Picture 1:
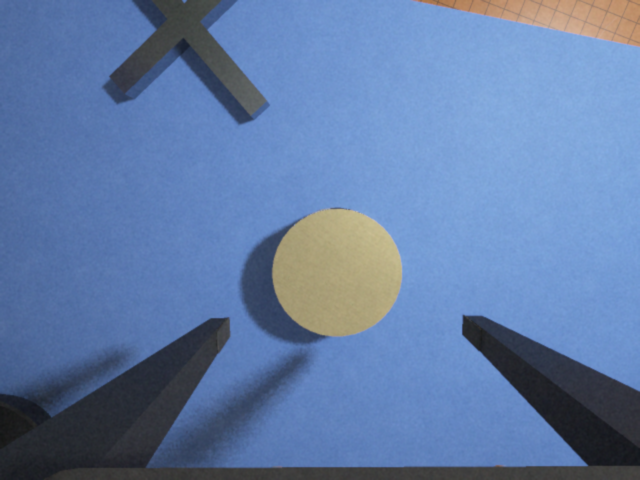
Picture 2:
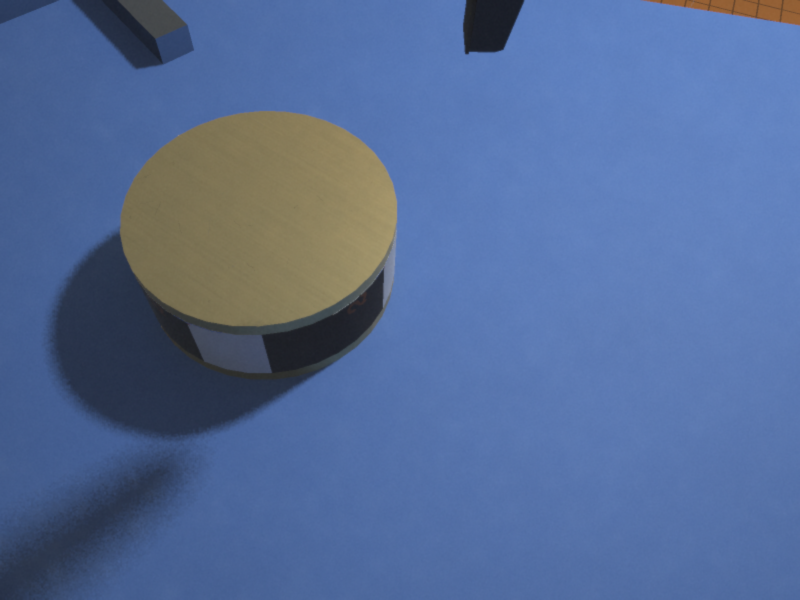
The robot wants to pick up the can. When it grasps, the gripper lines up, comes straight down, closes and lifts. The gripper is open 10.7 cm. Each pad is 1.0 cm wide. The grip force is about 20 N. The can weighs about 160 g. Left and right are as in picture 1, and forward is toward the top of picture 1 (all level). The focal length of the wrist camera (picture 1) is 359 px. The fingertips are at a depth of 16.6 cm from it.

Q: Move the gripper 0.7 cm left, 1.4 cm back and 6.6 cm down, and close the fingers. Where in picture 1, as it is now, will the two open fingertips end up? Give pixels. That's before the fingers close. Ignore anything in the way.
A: (246, 311) and (411, 309)

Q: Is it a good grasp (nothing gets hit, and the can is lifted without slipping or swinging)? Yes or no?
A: No

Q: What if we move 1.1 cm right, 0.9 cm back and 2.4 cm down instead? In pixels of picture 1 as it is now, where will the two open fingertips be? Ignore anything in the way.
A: (263, 326) and (465, 325)

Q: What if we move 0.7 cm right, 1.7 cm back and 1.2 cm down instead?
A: (251, 351) and (466, 350)

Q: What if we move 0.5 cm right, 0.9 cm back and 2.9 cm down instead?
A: (253, 323) and (450, 321)

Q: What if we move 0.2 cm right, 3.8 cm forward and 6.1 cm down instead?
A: (256, 232) and (430, 230)

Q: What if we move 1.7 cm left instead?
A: (194, 326) and (425, 324)

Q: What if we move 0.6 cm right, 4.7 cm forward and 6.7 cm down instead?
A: (265, 216) and (434, 214)

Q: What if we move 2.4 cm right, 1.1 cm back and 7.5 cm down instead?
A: (295, 302) and (454, 301)

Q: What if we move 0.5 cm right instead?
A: (241, 326) and (472, 324)
